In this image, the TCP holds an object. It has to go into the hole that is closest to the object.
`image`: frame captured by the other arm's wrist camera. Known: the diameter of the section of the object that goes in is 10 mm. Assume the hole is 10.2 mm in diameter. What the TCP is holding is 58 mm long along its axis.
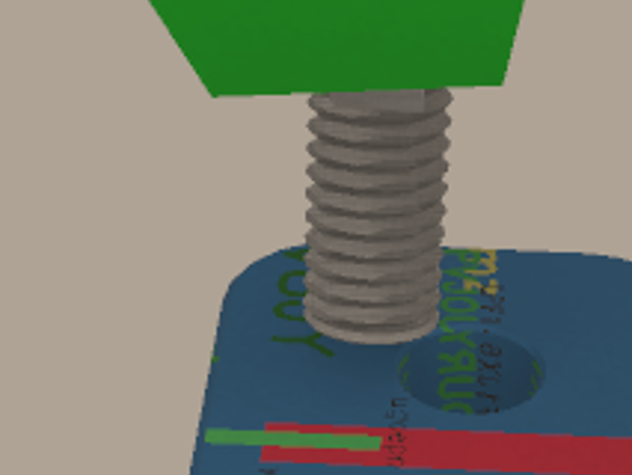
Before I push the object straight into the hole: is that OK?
No. Swing the object's rear end 13° nearer to the camera, pivoting on its tip. Shift the object 0.0072 m to the right and 0.0030 m nearer to the camera. Then guide it straight in.
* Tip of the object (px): (371, 320)
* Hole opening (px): (470, 367)
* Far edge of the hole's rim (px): (470, 327)
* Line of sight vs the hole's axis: 54°
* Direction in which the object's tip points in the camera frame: [-0.06, 0.87, 0.49]
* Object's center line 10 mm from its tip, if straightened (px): (372, 199)
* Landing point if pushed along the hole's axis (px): (371, 340)
